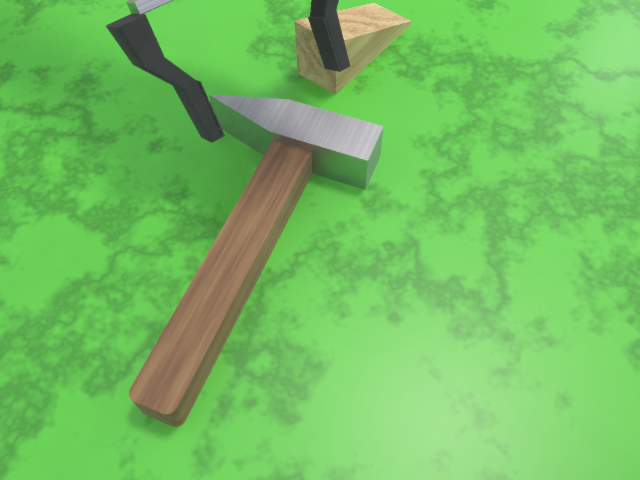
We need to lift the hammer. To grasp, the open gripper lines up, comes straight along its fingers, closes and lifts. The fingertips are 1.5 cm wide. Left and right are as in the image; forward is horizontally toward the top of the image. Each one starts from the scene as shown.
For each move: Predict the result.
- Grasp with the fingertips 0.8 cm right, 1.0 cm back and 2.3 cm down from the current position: It slips out of the fingers as they lift.
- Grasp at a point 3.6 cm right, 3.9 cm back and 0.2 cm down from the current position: The fingers miss it, and close on air.
